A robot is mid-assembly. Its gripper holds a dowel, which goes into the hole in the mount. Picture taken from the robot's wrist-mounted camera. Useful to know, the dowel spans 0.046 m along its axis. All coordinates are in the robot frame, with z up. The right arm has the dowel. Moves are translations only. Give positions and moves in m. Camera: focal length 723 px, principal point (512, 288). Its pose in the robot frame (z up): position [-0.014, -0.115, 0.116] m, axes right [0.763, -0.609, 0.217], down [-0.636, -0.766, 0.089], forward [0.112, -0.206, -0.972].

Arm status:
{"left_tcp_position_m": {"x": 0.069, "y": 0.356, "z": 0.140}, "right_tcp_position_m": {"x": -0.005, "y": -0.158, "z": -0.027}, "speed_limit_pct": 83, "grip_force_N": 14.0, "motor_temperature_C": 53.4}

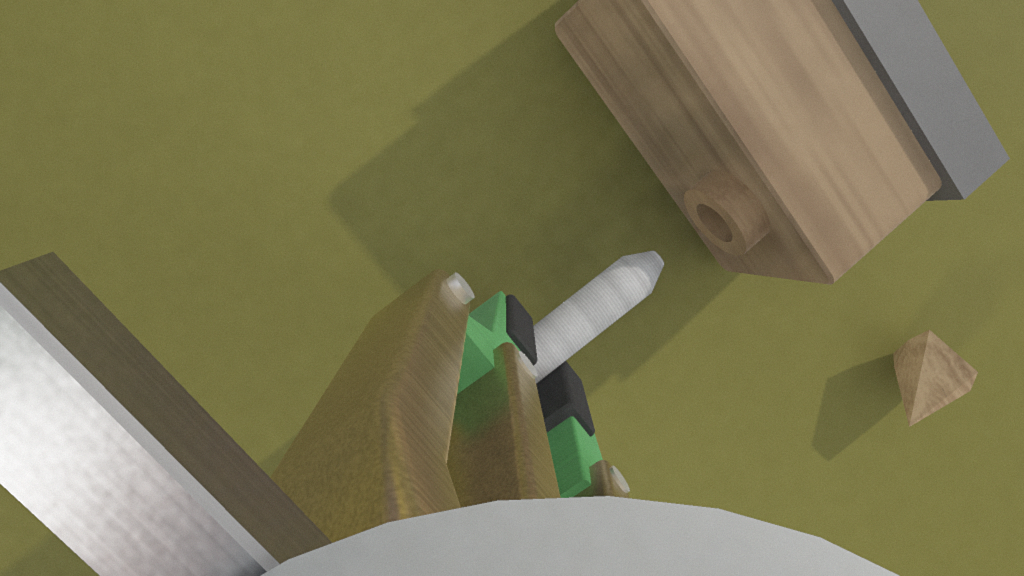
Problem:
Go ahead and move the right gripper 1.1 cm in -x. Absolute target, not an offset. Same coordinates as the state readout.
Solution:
{"x": -0.016, "y": -0.158, "z": -0.027}
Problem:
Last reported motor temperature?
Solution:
53.4 C
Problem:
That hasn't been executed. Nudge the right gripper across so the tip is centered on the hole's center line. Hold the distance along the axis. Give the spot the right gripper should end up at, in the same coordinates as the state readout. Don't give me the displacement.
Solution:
{"x": -0.005, "y": -0.158, "z": -0.021}
